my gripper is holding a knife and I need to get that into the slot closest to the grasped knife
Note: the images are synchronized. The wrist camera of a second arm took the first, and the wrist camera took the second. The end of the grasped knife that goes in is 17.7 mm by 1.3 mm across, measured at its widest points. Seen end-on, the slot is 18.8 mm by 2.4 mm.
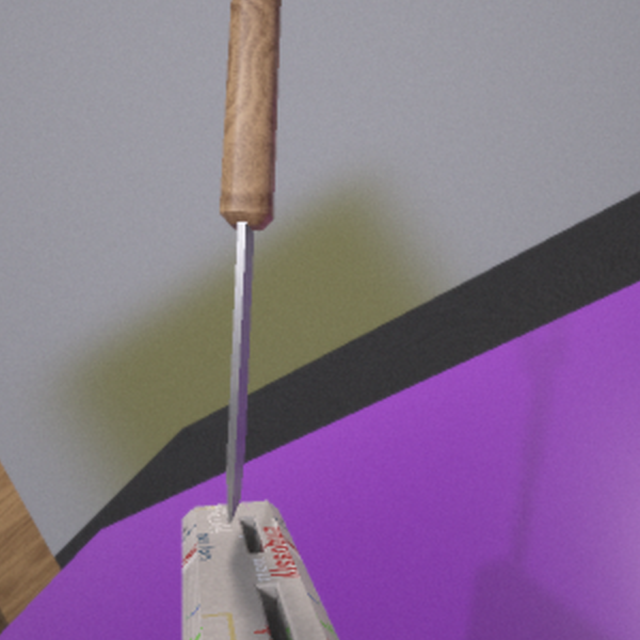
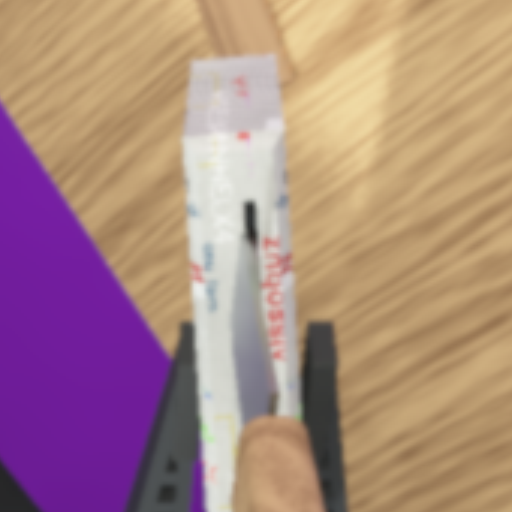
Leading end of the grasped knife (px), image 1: (234, 510)
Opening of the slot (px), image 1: (252, 533)
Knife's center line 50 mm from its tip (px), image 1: (247, 206)
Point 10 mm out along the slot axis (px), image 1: (249, 467)
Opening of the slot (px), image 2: (252, 251)
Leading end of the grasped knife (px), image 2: (237, 274)
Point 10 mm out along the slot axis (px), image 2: (253, 281)
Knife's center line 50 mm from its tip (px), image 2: (270, 479)
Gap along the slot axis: 0.40 cm
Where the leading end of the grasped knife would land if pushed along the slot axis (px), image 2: (237, 262)
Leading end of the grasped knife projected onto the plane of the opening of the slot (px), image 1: (235, 538)
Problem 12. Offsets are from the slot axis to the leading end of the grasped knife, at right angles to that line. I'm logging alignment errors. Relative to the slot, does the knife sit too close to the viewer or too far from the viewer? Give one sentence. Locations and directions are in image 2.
It sits too far from the viewer.
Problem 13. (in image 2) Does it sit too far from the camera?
Yes.
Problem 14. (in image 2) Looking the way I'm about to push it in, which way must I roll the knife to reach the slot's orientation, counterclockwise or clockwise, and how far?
Counterclockwise, 10°.
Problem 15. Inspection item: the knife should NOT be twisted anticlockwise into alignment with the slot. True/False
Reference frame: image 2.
False
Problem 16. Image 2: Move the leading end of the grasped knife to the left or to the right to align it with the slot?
Right
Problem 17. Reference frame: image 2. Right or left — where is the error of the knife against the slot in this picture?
Left
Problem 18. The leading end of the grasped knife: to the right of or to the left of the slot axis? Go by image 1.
Left
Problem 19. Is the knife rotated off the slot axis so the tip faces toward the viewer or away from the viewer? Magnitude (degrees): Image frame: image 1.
0°
